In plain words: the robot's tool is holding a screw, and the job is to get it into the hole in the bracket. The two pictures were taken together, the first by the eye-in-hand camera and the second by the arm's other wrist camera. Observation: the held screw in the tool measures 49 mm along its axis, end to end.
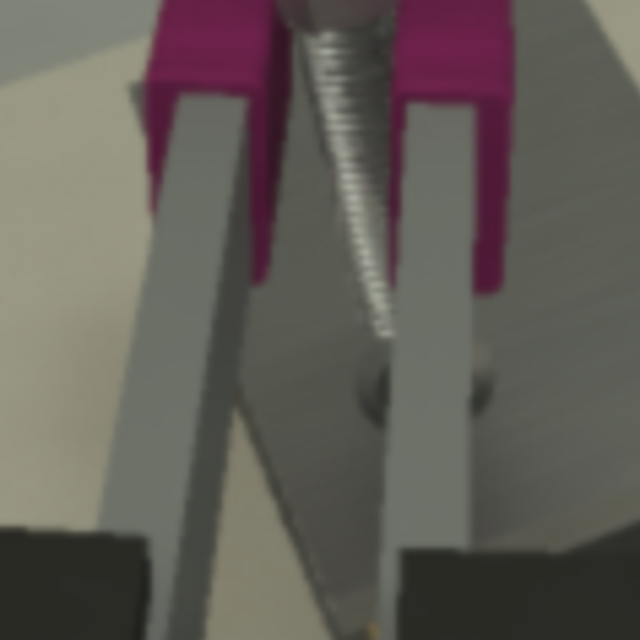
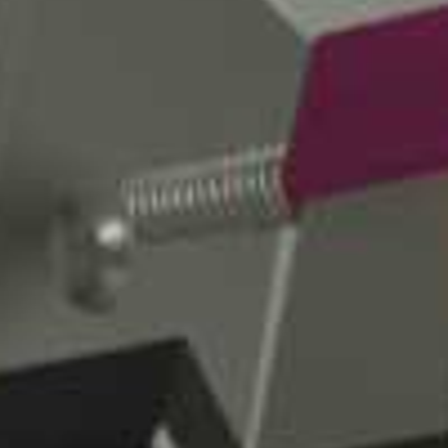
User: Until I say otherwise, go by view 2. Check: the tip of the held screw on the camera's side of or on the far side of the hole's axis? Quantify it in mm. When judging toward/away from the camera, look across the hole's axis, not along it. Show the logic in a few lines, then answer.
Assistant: View 2: leading end at (142, 213), hole at (89, 253)
View 1: leading end at (403, 309), hole at (424, 379)
Let g be the gap along the axis, d the offset away from view 2's camera, and s the offset downward in view 2
s ≈ -2.9 mm
In view 2 it looks 5.9 mm out along the axis: 0.78 g + 0.63 d + 0.01 s = 5.9
In view 1 it looks -0.6 mm across the axis (right is positive): 0.7 d + 0.71 s = -0.6
Solving: g = 5.9 mm, d = 2.1 mm
Final answer: 2.1 mm to the far side

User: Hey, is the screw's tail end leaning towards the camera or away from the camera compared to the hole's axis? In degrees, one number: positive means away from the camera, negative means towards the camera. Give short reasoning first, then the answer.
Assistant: If it were straight, the screw would be seen about 53° from end-on
It's seen about 53° from end-on
Its tail end leans 53 - 53 = 0°
Final answer: 0

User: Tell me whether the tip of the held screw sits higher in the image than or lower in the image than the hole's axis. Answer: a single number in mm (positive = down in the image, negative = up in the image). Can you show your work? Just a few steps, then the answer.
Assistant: Leading end at (142, 213), hole at (89, 253)
Gap along the axis ≈ 5.9 mm
Pushed straight in, it lands at (96, 222)
Its miss has a component of 29.2 px up in the image
Scale that way ≈ 10.08 px/mm
Offset = 29.2 / 10.08 = 2.9 mm
Final answer: -2.9
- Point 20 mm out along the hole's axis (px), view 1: (397, 241)
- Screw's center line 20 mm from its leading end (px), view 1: (374, 162)
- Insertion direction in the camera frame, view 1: [0.08, 0.69, 0.72]
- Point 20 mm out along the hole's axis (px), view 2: (253, 223)
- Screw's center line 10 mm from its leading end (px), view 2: (224, 197)
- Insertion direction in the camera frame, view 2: [-0.90, 0.18, 0.39]
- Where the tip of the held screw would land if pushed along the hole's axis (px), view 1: (411, 348)
